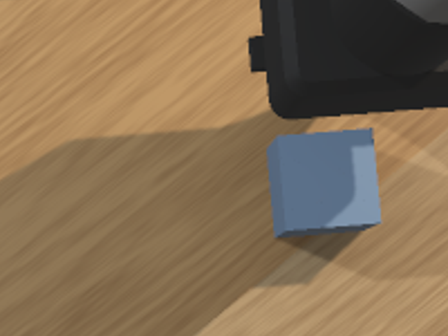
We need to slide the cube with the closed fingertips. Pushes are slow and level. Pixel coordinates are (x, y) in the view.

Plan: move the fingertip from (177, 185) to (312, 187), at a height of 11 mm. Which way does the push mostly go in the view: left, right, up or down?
right

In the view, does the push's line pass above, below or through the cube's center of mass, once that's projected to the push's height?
Through it

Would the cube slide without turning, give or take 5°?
Yes
